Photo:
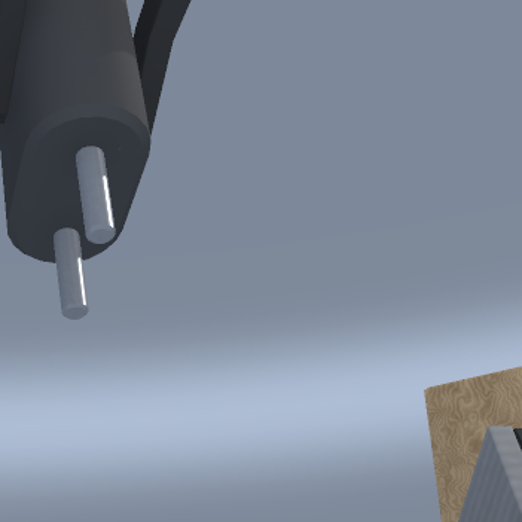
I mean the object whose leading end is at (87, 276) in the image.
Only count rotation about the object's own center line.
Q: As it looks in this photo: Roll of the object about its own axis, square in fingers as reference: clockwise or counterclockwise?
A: Counterclockwise
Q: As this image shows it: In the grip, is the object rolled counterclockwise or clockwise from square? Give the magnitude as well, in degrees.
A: Counterclockwise, 6 deg
